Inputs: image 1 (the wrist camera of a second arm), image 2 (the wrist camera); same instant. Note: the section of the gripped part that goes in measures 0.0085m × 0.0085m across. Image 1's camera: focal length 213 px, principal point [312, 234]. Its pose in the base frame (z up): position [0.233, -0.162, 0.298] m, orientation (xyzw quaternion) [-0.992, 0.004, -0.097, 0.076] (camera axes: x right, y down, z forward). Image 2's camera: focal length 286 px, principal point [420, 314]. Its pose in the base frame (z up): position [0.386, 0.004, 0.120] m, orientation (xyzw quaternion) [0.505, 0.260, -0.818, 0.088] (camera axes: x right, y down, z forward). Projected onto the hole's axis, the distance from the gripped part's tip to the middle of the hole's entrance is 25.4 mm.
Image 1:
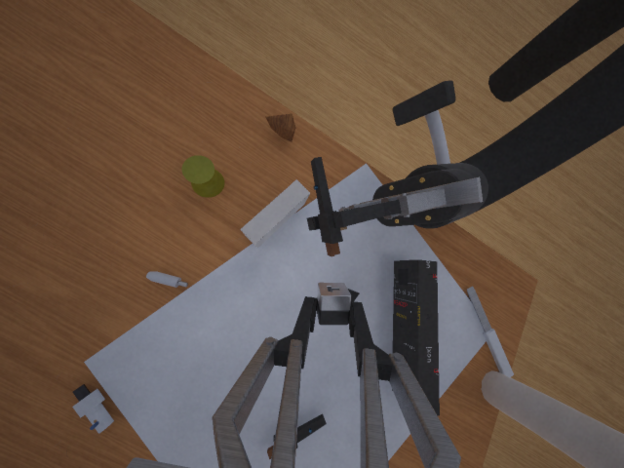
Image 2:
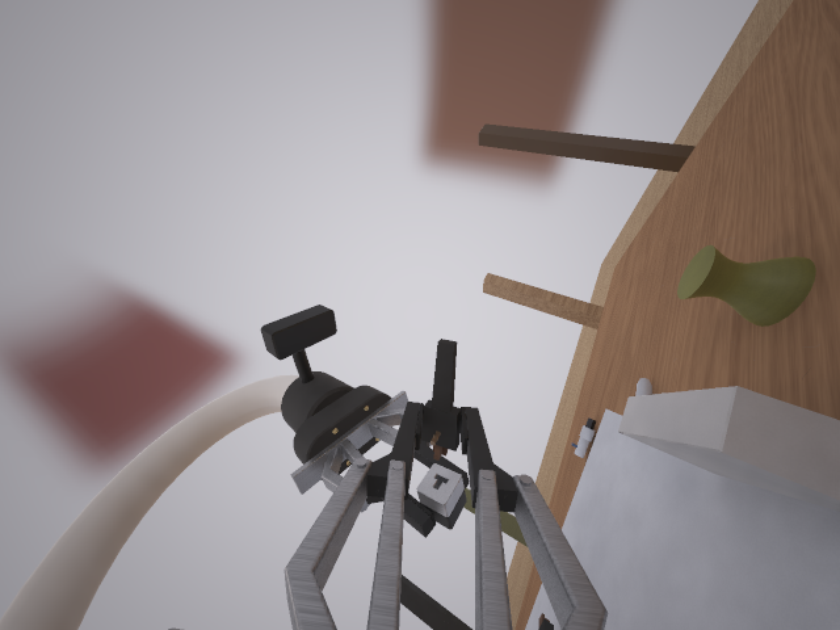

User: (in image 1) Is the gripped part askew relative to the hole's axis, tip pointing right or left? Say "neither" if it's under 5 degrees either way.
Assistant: right
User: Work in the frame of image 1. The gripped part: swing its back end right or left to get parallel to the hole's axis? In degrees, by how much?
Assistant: right, 15 degrees
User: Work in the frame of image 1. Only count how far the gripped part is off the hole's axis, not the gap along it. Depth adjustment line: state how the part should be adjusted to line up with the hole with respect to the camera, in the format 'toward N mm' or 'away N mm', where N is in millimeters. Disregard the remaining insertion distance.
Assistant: toward 5 mm
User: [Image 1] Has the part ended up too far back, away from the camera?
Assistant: Yes
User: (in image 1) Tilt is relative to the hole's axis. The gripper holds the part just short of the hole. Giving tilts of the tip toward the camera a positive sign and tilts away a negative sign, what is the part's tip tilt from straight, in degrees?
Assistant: +5°
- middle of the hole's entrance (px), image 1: [333, 288]
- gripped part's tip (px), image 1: [334, 254]
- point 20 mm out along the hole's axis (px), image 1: [335, 263]
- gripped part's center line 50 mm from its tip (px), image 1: [321, 189]
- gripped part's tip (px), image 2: [438, 455]
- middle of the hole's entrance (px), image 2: [439, 482]
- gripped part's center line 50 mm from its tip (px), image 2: [444, 379]
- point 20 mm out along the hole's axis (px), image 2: [433, 459]
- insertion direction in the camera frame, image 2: [0.20, 0.91, 0.35]
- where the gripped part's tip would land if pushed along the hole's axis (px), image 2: [445, 485]
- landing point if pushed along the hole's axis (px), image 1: [332, 285]
